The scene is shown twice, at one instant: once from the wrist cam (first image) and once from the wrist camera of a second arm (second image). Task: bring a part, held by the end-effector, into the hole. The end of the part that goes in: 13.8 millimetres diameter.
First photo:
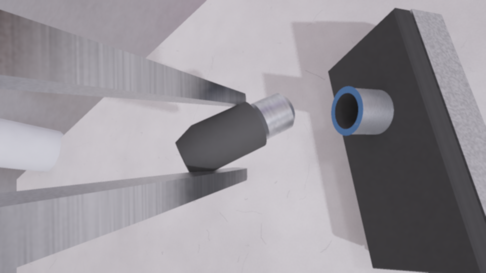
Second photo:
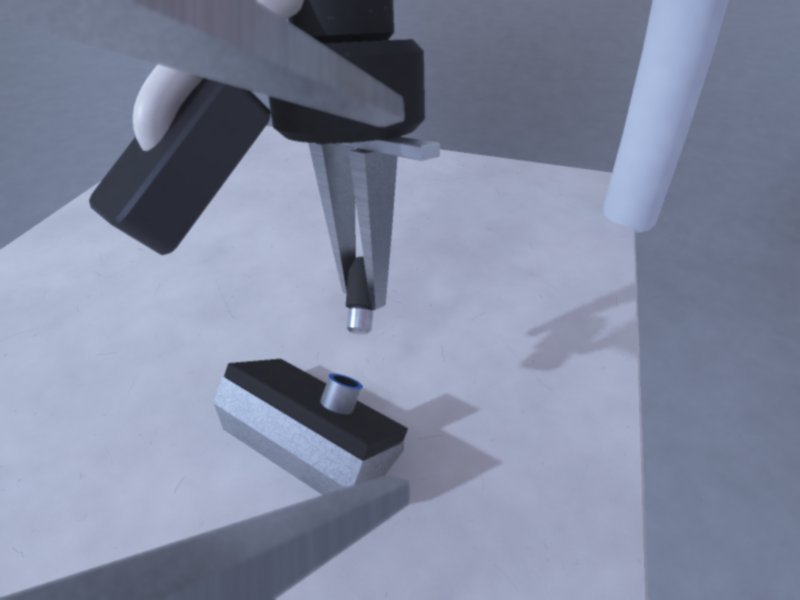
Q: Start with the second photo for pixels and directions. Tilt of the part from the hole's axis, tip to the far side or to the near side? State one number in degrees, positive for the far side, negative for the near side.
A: -21

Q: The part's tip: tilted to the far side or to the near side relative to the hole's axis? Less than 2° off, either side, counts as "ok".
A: near side

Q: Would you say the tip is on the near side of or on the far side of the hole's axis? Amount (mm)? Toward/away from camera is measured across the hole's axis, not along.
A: near side, 2.0 mm

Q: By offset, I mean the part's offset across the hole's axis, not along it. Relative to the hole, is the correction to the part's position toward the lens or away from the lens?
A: Away from the lens

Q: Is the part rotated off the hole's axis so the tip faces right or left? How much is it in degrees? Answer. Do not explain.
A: right, 15°

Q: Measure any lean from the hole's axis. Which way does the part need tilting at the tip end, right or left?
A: Left
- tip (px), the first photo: [287, 108]
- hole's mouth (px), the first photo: [346, 111]
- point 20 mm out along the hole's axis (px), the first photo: [302, 109]
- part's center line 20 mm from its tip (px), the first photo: [238, 131]
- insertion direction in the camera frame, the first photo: [0.95, 0.00, 0.32]
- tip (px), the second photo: [358, 333]
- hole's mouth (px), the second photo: [345, 381]
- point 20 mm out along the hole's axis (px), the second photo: [358, 347]
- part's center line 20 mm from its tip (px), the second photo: [362, 296]
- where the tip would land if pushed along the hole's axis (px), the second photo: [341, 380]
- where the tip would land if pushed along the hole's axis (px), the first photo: [351, 110]

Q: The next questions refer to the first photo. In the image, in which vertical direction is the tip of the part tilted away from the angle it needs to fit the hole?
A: Up

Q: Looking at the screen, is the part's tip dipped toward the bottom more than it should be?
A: No
